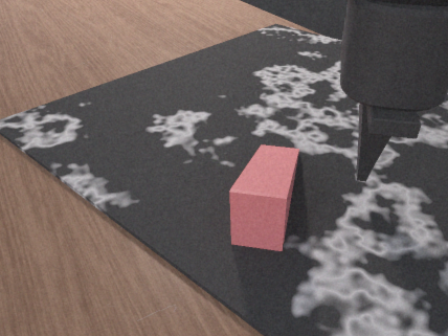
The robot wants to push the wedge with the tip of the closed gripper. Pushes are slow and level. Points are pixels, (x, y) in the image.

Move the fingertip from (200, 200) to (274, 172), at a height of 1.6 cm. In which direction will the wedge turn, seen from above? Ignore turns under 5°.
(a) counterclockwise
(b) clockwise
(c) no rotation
c
